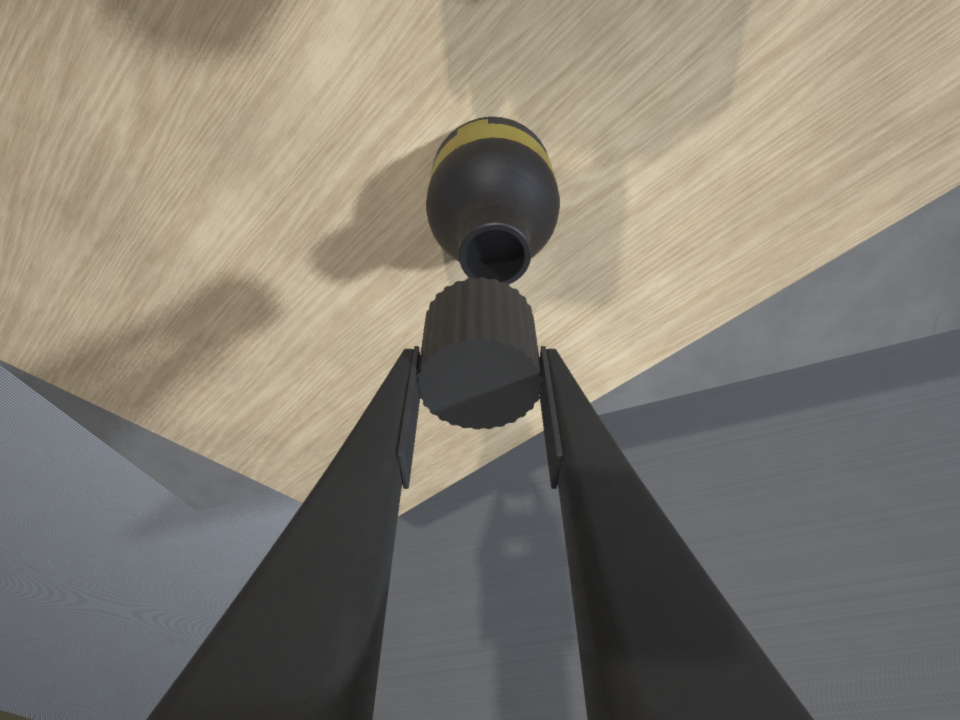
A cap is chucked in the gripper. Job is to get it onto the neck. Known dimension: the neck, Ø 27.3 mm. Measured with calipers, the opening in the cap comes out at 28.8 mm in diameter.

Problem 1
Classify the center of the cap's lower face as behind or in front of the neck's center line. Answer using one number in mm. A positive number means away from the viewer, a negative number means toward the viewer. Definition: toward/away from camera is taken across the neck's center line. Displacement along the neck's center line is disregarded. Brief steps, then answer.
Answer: Leading end at (479, 324), neck at (495, 257)
Gap along the axis ≈ 40.9 mm
Pushed straight on, it lands at (479, 258)
Its miss has a component of 1.0 px away from the viewer
Scale that way ≈ 2.37 px/mm
Offset = 1.0 / 2.37 = 0.4 mm
=> +0.4
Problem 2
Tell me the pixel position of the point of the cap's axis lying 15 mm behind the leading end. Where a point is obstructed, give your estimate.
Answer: (479, 355)
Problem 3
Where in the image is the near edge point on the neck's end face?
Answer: (494, 224)
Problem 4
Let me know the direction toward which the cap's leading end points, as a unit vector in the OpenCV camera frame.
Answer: [0.00, -0.66, 0.75]
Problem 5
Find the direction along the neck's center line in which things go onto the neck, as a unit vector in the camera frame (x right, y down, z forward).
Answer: [0.00, -0.66, 0.75]
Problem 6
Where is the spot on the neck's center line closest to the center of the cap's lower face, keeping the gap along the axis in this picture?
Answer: (498, 322)
